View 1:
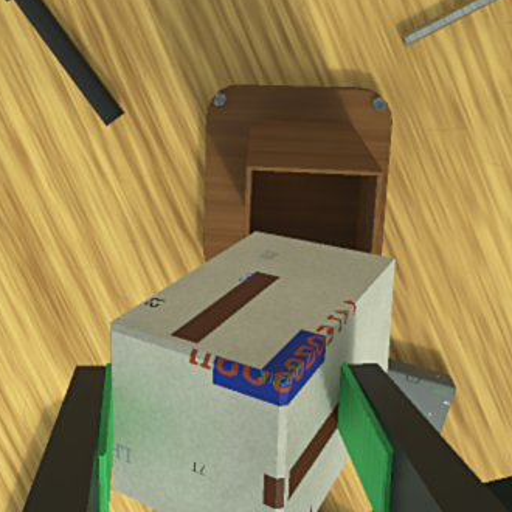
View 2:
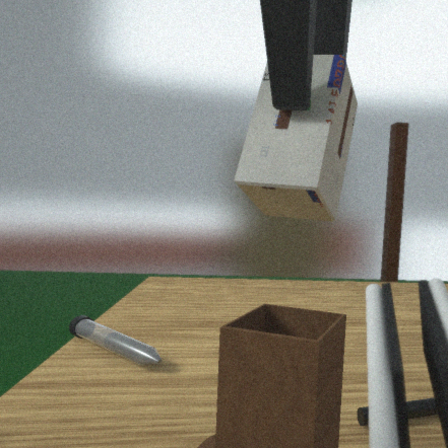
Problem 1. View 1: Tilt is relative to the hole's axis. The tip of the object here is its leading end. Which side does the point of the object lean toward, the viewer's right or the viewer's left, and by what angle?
The viewer's right, 24°

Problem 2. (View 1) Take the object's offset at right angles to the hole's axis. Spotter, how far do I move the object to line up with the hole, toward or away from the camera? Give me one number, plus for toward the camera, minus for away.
+2.7 mm

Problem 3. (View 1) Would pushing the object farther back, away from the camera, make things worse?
Yes

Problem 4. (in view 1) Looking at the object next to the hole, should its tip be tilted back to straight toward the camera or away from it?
Its tip should be tilted back toward the camera.

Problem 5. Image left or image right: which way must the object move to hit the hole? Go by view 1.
Image right
